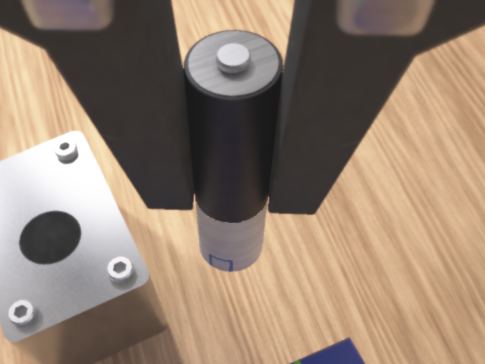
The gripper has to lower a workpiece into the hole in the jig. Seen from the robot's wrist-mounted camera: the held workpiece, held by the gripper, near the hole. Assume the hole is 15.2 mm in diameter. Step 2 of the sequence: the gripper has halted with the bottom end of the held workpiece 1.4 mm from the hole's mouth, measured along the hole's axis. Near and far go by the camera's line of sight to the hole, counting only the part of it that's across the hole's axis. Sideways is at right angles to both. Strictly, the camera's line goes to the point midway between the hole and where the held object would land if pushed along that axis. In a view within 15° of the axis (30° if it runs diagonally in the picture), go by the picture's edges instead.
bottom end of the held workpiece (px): [230, 244]

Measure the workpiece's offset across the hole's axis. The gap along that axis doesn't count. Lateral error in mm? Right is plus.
38.4 mm

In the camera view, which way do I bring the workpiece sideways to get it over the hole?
To the left
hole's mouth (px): [50, 236]

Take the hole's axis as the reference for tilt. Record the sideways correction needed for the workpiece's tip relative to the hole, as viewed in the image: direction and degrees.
Right, 3°

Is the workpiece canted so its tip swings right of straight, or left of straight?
Left
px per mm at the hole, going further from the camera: 3.4
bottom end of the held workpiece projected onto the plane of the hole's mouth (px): [231, 248]
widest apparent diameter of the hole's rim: 65 px
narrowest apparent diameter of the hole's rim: 51 px

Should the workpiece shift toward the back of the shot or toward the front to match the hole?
Toward the back

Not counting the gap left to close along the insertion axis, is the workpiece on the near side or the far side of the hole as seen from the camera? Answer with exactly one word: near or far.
near
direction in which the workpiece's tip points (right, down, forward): [0.03, 0.43, 0.90]

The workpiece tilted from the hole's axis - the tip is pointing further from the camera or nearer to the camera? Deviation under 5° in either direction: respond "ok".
ok
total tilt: 3°
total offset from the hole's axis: 43.5 mm
